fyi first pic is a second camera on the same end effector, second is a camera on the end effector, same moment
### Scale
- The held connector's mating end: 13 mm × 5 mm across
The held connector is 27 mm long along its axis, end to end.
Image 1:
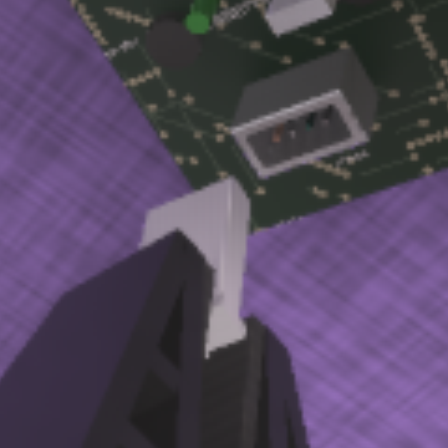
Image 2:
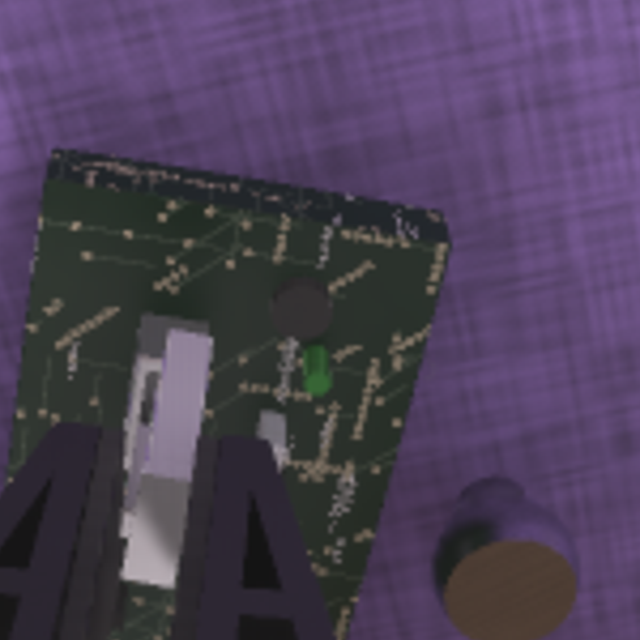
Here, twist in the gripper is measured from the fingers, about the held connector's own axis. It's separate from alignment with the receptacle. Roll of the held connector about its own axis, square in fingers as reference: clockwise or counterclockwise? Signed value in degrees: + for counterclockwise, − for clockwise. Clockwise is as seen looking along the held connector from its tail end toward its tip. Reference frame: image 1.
-8
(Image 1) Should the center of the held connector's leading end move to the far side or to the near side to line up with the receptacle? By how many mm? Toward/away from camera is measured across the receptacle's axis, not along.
near side, 8 mm
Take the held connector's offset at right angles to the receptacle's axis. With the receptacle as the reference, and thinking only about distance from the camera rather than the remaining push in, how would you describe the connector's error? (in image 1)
Further from the camera than the target
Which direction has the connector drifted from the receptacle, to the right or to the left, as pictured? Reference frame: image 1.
It has drifted to the left.
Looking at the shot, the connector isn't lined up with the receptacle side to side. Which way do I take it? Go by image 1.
Right
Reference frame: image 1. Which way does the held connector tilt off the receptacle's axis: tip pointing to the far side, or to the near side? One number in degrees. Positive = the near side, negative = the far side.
-3
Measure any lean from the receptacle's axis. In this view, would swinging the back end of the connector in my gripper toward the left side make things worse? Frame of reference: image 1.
No
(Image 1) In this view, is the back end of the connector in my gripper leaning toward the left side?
No
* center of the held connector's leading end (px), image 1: [199, 207]
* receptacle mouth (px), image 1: [298, 136]
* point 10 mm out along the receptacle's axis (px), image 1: [286, 179]
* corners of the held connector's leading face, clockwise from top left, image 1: [146, 210], [234, 174], [252, 203], [165, 238]
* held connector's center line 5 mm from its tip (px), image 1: [195, 229]
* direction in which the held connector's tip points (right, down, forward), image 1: [0.09, -0.63, 0.77]
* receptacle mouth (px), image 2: [161, 420]
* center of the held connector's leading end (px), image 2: [181, 377]
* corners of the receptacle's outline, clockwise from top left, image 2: [147, 369], [193, 376], [175, 470], [131, 463]
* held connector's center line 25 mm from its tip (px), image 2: [159, 519]
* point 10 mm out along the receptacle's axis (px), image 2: [158, 463]
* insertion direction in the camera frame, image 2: [0.03, -0.55, 0.84]
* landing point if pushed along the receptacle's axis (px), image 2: [184, 333]
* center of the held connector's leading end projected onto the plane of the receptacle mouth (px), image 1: [215, 161]
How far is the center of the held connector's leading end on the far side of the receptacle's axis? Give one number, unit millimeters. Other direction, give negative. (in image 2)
-12
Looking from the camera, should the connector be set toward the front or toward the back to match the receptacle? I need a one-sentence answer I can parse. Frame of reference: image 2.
It should be set toward the back.
